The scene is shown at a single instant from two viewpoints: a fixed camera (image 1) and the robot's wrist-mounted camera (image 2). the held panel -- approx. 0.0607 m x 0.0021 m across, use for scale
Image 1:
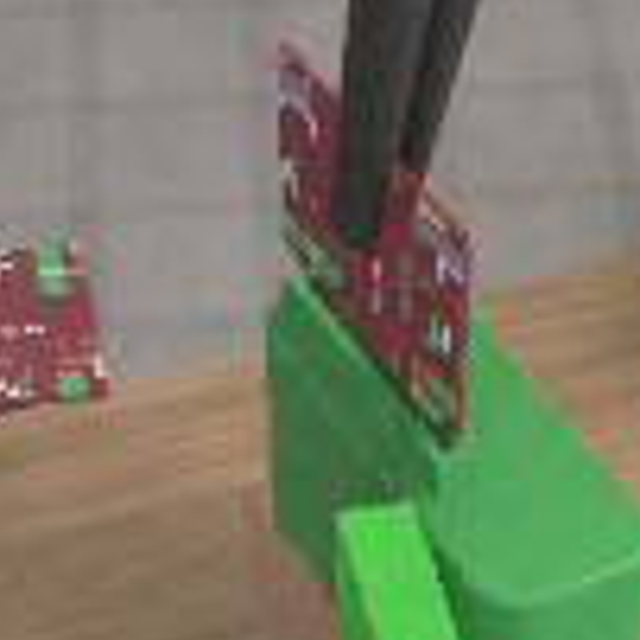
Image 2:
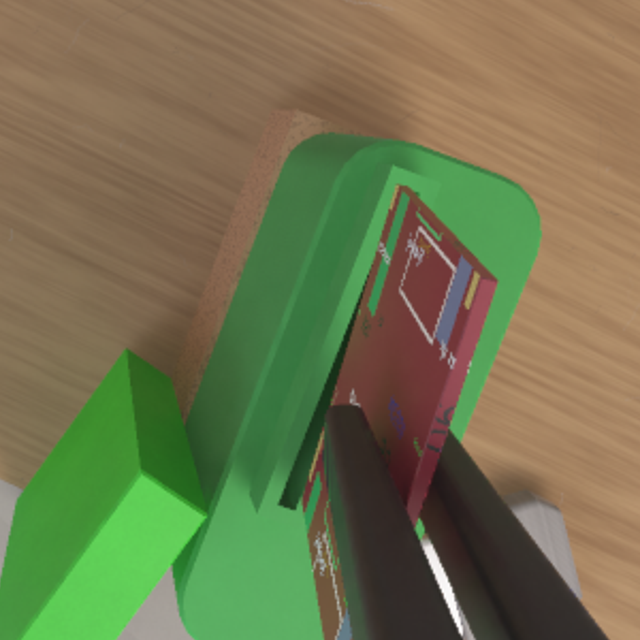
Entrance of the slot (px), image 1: (378, 359)
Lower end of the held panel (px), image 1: (371, 339)
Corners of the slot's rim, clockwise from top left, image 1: (301, 276), (316, 272), (459, 447), (443, 452)
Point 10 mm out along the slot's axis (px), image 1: (378, 319)
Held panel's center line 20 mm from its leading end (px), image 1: (371, 269)
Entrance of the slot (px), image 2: (347, 351)
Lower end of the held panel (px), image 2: (352, 349)
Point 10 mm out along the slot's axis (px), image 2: (362, 366)
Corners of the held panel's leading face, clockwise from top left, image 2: (395, 186), (407, 189), (313, 499), (302, 496)
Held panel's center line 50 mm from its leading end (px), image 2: (405, 494)
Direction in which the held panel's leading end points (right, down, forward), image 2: [0.09, -0.23, 0.97]
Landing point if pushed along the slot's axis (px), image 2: (346, 343)
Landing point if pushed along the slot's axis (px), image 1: (371, 357)

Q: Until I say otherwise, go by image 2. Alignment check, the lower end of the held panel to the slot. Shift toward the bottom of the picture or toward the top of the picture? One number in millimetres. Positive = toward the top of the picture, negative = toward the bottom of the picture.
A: -1.5

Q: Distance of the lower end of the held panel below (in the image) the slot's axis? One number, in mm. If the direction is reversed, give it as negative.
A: -1.5

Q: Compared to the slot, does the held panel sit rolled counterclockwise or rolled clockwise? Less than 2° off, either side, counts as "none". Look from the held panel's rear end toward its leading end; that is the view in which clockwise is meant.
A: Counterclockwise

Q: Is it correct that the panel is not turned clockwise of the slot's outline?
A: Yes

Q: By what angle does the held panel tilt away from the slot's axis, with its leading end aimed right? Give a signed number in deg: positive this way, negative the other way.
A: 7

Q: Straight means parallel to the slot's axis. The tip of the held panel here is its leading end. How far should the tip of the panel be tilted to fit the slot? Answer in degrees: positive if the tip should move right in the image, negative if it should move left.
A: -7°

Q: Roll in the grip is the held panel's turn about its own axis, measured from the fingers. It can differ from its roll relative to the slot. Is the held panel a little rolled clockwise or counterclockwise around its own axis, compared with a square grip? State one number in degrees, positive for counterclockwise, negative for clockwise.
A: -13

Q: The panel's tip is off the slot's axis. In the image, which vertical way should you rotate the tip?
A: Down

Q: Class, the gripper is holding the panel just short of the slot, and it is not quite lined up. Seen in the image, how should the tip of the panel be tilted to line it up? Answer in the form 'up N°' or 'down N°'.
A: down 7°
